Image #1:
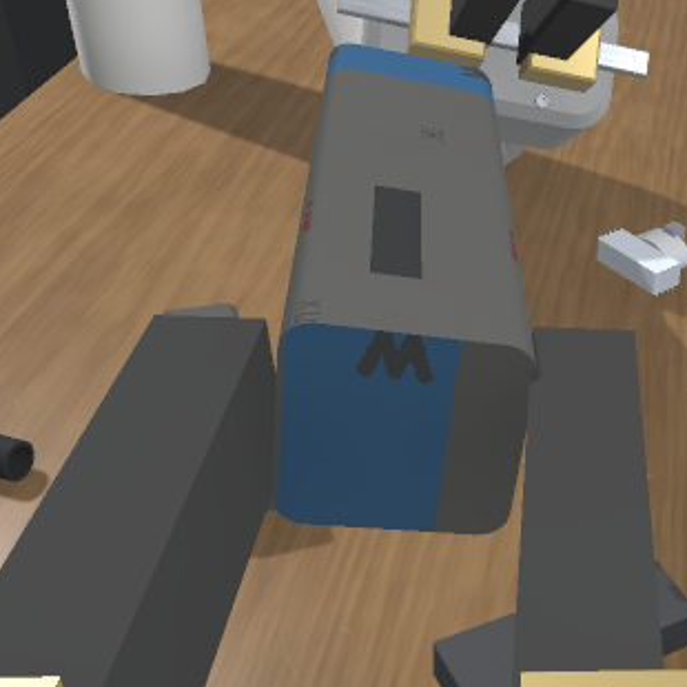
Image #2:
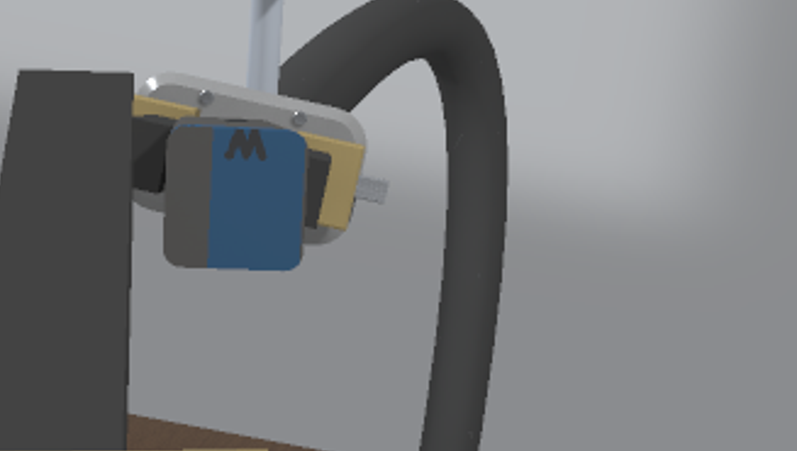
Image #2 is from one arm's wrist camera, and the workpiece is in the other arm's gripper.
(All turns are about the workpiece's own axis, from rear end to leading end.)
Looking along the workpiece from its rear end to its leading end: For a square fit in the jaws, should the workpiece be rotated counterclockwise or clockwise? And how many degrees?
10° counterclockwise
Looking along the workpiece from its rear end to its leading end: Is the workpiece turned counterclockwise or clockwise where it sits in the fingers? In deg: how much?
10° clockwise
